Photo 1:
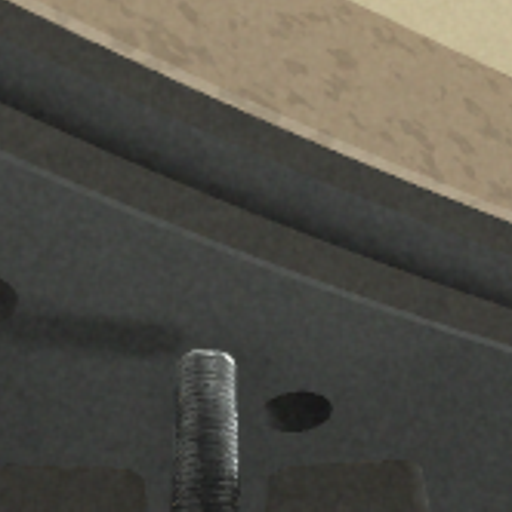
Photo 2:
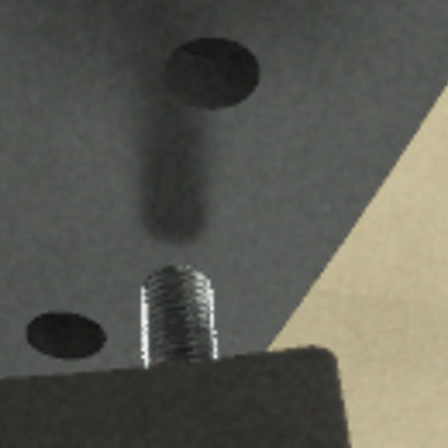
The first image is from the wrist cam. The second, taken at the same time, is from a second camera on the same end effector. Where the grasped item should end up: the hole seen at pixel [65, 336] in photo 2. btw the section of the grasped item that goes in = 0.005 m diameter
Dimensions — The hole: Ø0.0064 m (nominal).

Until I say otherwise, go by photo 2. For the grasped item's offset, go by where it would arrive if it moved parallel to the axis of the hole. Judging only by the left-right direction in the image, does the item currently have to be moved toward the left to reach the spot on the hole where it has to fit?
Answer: Yes
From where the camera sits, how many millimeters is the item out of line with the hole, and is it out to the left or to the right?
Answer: 8.0 mm, to the right
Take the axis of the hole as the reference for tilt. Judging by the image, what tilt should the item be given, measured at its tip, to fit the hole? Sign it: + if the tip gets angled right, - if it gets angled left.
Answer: 4°
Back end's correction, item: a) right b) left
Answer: b
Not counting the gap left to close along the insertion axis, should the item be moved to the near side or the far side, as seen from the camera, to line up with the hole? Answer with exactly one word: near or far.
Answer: far
